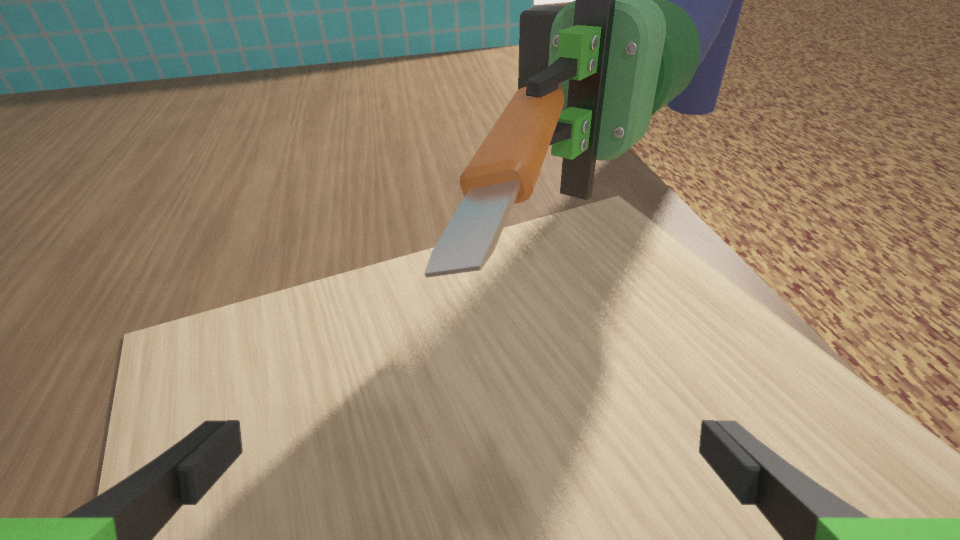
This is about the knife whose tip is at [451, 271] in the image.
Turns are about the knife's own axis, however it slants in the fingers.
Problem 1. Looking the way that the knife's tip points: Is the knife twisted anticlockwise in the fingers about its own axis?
No
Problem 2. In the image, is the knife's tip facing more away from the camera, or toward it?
Toward
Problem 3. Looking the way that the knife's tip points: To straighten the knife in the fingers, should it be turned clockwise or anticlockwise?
Anticlockwise
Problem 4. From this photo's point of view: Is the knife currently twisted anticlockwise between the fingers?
Yes
